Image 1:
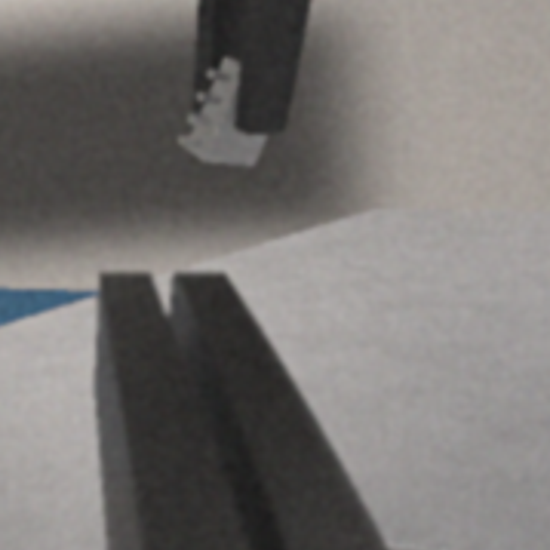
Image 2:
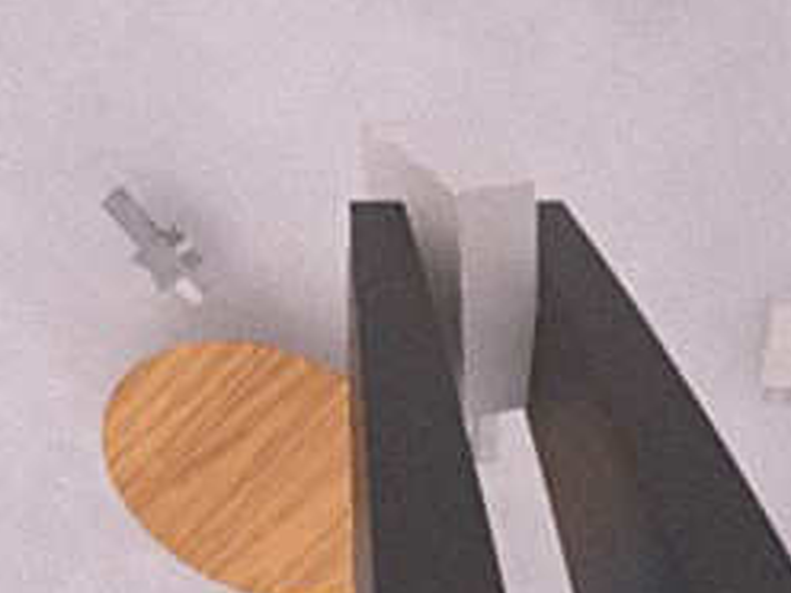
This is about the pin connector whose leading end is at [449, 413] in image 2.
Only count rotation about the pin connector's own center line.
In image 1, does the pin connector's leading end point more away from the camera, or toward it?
Toward
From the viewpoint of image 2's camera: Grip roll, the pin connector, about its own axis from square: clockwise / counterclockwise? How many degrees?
13° counterclockwise
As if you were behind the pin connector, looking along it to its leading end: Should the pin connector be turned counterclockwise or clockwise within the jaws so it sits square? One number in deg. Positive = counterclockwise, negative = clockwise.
-13
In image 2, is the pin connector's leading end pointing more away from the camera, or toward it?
Away
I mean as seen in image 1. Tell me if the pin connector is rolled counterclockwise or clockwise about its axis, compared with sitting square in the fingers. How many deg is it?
13° clockwise
